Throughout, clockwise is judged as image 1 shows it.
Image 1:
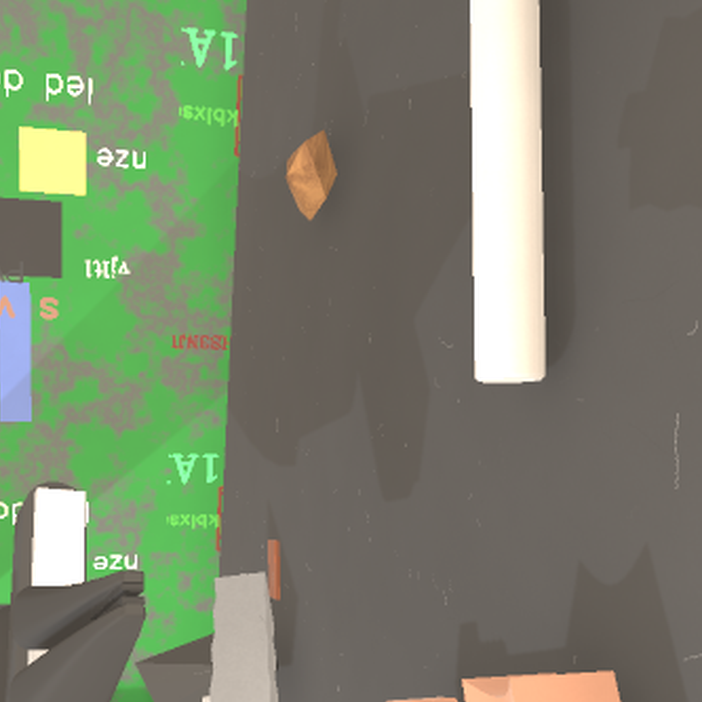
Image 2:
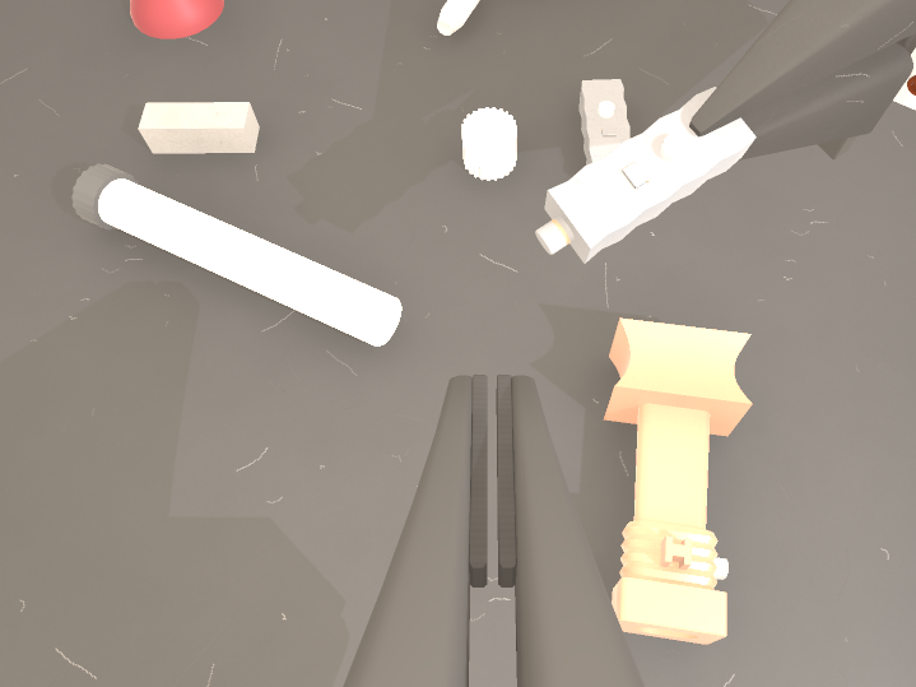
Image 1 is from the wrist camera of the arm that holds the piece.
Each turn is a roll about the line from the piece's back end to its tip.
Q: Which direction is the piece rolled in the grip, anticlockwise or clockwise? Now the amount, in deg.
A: Anticlockwise, 8°
